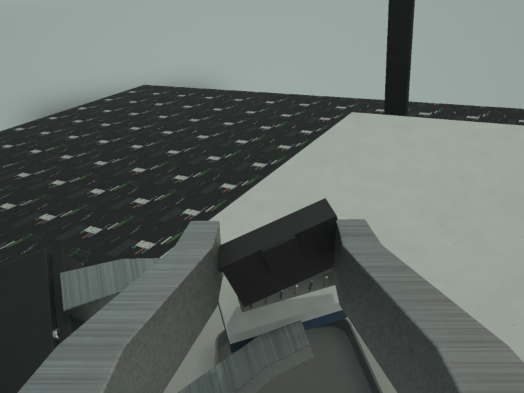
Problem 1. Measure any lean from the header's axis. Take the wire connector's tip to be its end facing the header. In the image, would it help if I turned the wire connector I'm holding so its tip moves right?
No
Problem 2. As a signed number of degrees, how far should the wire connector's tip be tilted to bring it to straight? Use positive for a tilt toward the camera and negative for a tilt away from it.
-8°
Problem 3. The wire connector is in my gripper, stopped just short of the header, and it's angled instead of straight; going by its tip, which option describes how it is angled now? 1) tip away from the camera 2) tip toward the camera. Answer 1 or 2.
2
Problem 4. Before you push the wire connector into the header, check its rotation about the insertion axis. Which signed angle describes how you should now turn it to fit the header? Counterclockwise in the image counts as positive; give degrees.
-2°
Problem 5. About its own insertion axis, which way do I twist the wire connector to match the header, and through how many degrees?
Clockwise, through 2 degrees.
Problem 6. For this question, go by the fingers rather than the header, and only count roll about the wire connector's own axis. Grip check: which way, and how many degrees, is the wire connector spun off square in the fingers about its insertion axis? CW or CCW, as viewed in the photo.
CCW 19°
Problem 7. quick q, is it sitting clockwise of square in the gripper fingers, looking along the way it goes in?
no
